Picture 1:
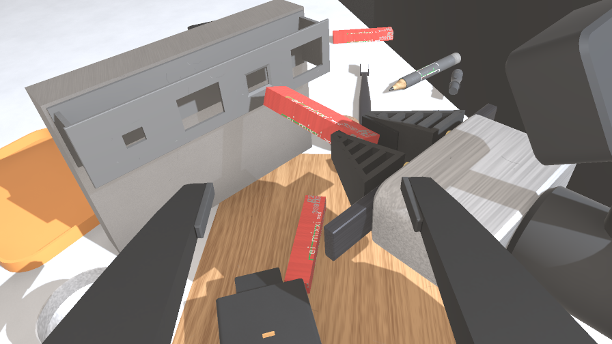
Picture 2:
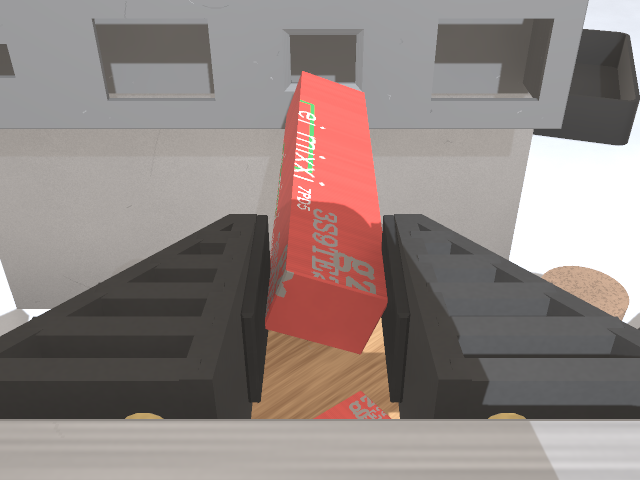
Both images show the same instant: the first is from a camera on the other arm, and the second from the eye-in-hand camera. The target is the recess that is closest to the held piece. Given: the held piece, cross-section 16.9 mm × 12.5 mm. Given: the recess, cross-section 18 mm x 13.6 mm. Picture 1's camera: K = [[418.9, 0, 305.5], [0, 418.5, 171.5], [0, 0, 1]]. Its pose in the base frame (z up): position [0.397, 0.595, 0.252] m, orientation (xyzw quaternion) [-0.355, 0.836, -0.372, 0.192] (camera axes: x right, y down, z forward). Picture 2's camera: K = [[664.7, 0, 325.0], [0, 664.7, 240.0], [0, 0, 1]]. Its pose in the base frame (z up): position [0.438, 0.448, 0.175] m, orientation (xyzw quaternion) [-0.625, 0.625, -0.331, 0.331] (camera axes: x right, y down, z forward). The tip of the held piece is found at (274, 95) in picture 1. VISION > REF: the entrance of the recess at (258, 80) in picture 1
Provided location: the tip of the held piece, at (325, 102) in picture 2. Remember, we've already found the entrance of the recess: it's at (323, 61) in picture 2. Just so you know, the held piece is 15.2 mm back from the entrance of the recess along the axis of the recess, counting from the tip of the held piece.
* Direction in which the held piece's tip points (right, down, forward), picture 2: [0.00, -0.56, 0.83]
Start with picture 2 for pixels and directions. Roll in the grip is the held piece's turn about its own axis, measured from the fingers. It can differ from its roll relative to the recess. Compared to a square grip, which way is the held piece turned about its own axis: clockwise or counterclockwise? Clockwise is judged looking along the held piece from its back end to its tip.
Clockwise
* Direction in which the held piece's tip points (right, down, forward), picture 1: [-0.67, -0.45, 0.58]
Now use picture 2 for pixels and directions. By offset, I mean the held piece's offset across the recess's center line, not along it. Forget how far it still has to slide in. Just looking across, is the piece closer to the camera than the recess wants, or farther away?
farther away
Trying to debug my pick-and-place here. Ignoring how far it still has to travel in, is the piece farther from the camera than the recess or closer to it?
Farther
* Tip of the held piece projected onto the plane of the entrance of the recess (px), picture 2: (325, 81)
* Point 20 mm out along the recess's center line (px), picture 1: (277, 90)
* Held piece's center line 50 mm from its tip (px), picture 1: (325, 123)
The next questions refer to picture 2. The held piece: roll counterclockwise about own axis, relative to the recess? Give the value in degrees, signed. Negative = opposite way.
-20
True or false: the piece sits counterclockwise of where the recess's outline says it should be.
False.
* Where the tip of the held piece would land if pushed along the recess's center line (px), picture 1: (260, 87)
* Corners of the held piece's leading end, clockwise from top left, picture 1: (265, 86), (284, 85), (281, 102), (262, 104)
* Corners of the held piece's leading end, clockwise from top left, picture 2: (302, 70), (364, 92), (346, 133), (286, 113)
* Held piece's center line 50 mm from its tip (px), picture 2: (325, 201)
